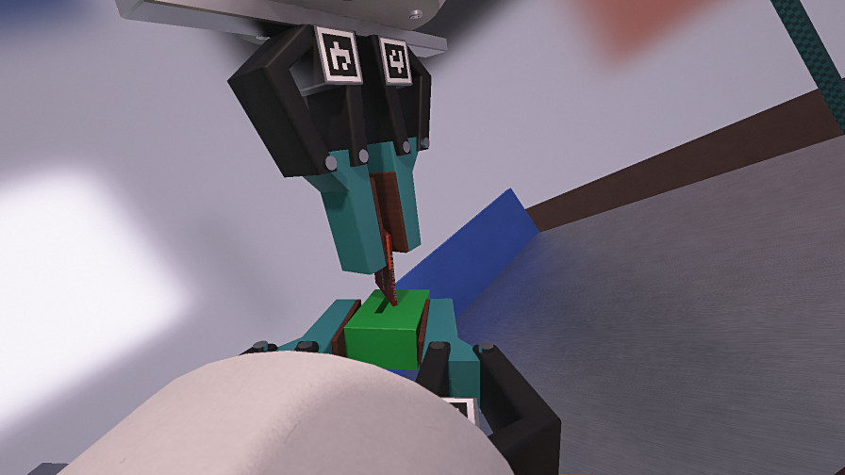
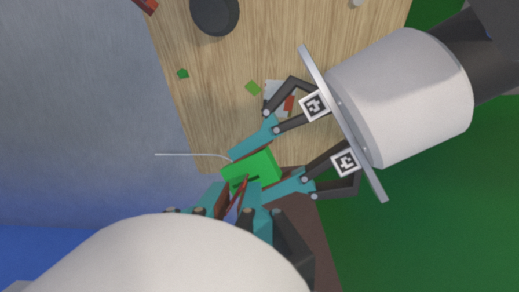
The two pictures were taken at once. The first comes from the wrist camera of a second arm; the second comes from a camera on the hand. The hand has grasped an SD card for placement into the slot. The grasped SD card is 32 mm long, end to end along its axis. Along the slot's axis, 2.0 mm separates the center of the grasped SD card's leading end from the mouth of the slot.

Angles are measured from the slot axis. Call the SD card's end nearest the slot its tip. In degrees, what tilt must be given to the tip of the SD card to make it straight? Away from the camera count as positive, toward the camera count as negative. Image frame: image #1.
-10°

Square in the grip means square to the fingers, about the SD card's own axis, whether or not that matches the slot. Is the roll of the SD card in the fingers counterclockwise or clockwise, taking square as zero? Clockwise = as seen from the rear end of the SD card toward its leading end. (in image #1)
clockwise

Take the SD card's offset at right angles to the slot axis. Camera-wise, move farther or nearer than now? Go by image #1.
Nearer

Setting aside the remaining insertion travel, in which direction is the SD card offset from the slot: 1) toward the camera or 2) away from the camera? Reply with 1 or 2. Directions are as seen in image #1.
2

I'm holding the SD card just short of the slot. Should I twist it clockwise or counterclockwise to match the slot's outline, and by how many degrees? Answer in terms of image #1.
Clockwise, 32 degrees.
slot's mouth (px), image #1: (385, 301)
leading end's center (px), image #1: (385, 293)
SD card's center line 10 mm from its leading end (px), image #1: (383, 273)
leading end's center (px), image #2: (240, 185)
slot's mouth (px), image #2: (245, 181)
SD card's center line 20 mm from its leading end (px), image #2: (236, 194)
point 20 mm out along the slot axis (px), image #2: (238, 192)
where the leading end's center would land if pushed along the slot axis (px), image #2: (241, 184)
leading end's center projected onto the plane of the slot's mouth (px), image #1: (386, 298)
